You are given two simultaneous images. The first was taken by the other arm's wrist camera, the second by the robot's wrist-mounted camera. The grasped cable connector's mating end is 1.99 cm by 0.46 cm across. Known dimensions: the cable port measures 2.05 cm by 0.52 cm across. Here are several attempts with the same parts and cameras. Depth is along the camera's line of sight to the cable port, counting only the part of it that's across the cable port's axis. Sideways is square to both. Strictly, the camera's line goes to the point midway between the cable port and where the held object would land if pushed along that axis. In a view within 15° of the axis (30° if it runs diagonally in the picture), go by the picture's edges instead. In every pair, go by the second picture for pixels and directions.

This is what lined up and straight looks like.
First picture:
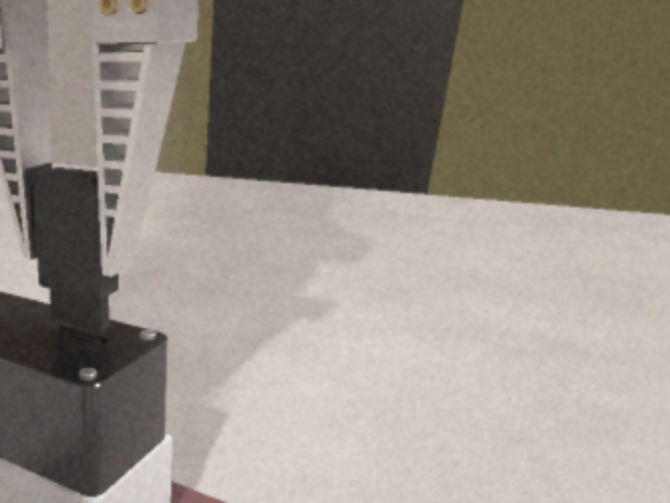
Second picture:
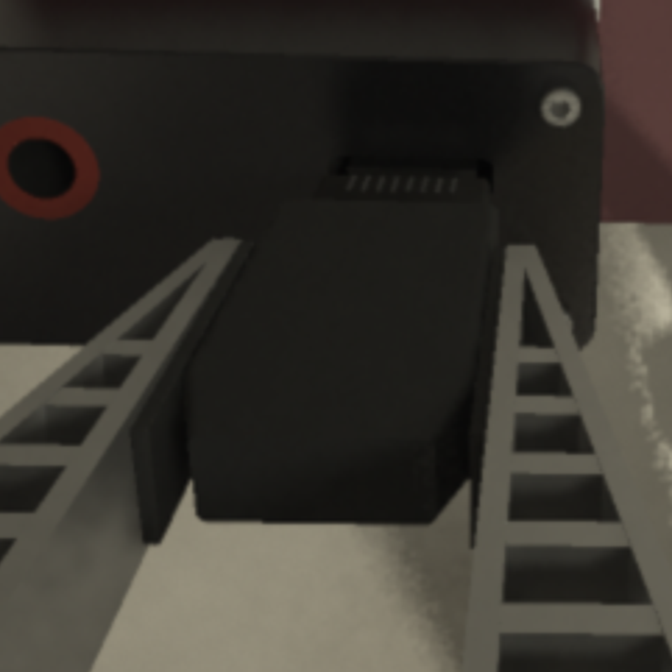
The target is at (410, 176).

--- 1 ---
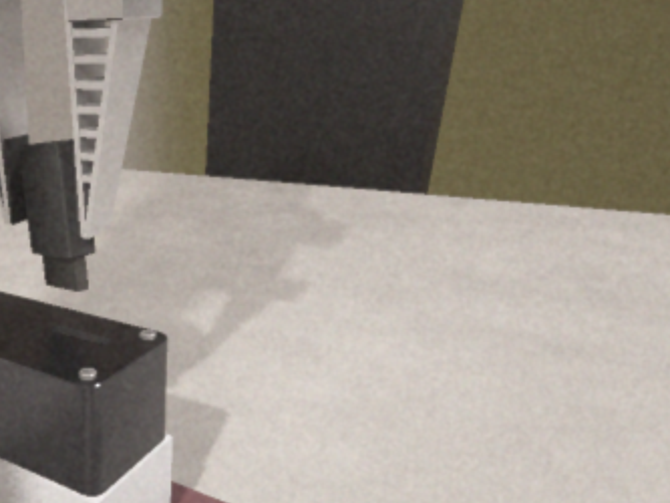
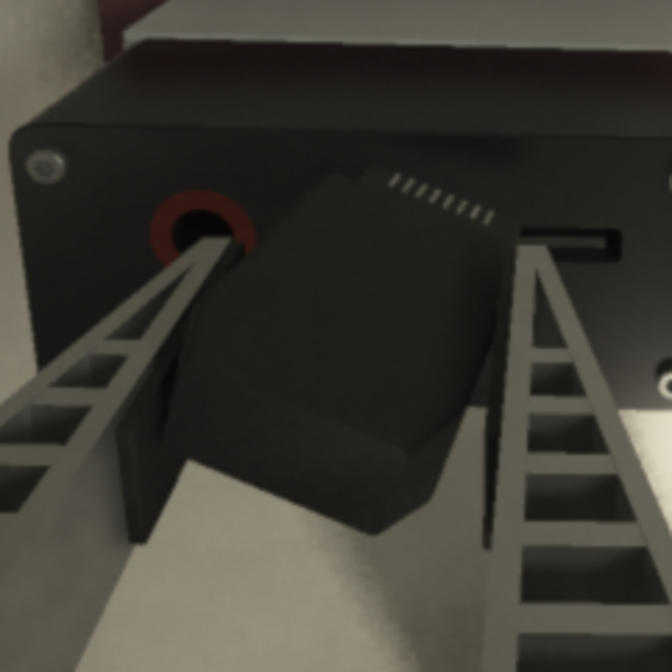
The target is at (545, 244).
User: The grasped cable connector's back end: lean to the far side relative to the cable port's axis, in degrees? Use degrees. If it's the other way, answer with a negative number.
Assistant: -3
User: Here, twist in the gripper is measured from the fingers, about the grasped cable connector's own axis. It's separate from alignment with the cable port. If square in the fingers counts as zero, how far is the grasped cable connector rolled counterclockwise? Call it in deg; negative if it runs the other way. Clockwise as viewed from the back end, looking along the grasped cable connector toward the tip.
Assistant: -18
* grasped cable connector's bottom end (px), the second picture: (440, 208)

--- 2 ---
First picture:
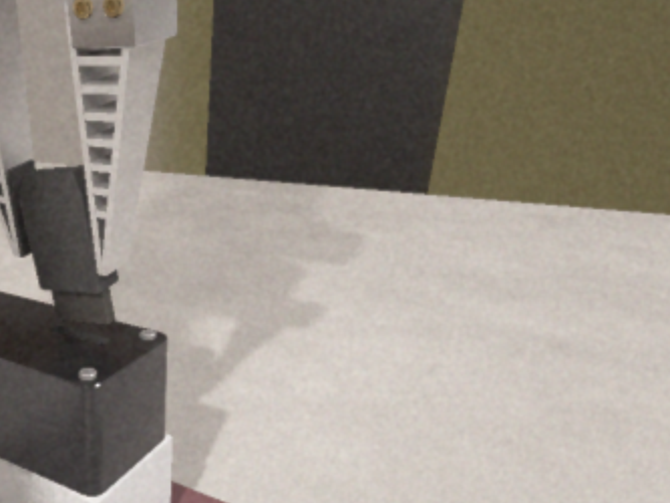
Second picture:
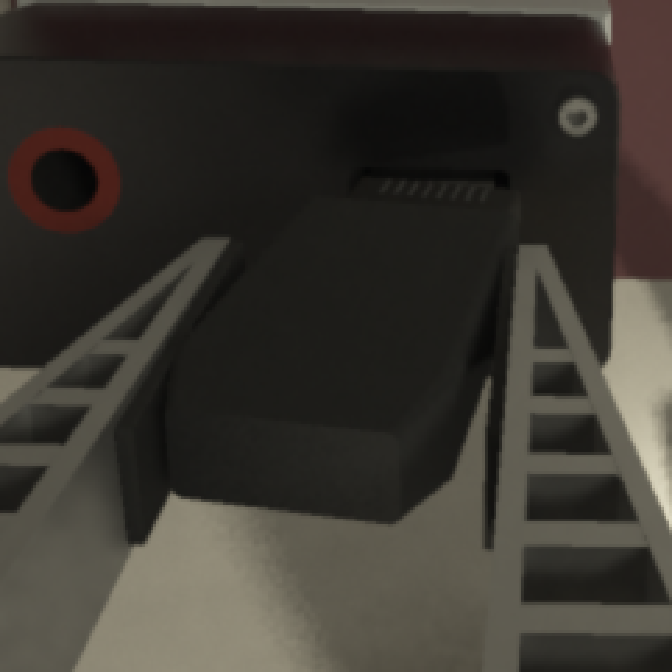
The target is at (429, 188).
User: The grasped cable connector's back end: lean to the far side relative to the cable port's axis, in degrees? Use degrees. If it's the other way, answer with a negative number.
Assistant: +7
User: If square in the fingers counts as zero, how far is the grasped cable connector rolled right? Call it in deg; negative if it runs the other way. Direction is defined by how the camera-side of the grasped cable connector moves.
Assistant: 0
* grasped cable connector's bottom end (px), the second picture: (440, 200)

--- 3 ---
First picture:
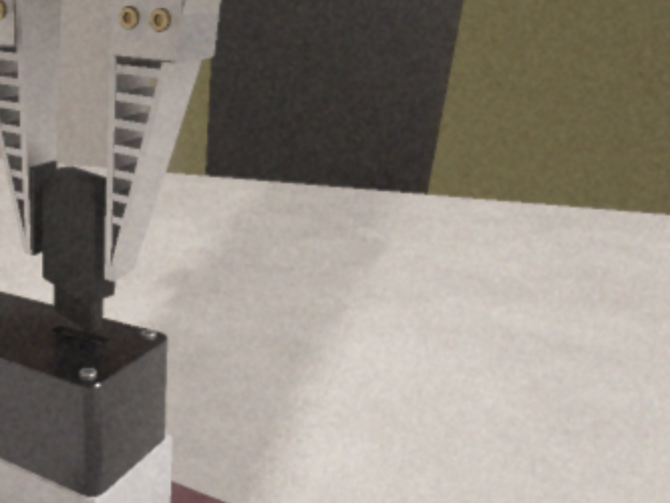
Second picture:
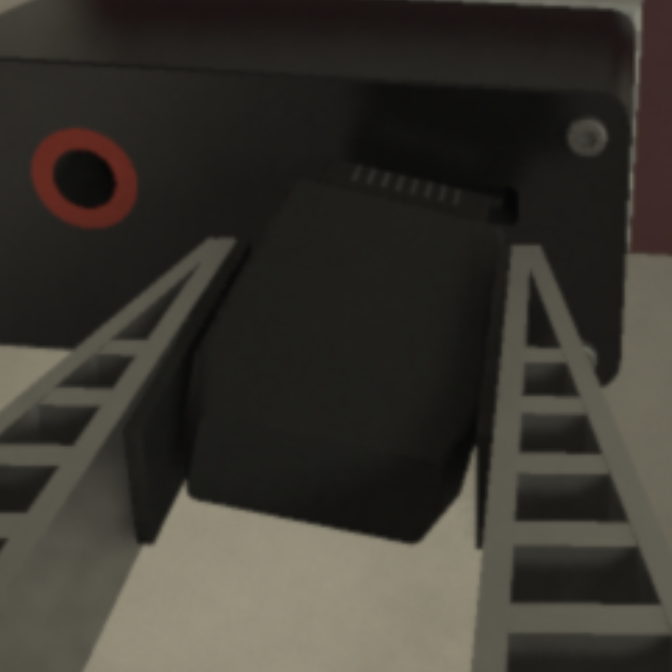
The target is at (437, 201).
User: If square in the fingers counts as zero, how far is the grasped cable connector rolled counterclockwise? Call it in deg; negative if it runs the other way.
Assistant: -14
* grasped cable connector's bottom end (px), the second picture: (405, 193)

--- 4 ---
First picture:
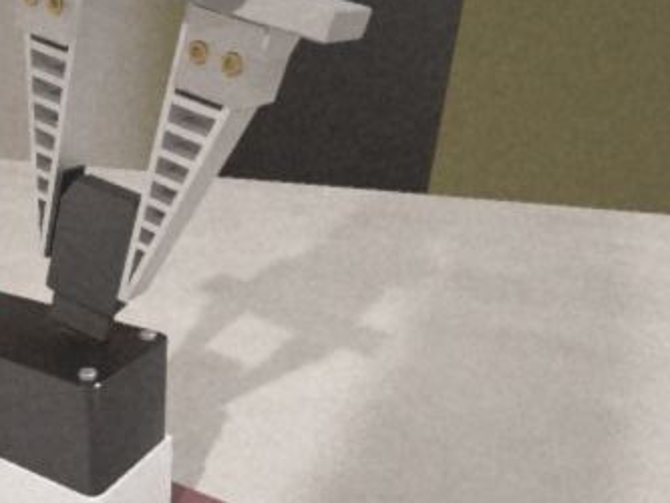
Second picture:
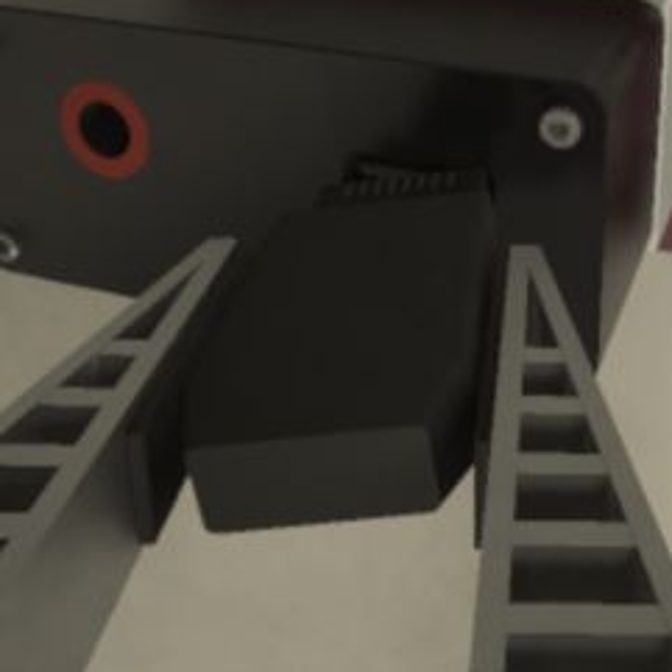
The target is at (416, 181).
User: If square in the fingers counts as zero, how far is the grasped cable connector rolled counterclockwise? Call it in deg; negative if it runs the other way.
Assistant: +8
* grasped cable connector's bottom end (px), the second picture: (405, 193)
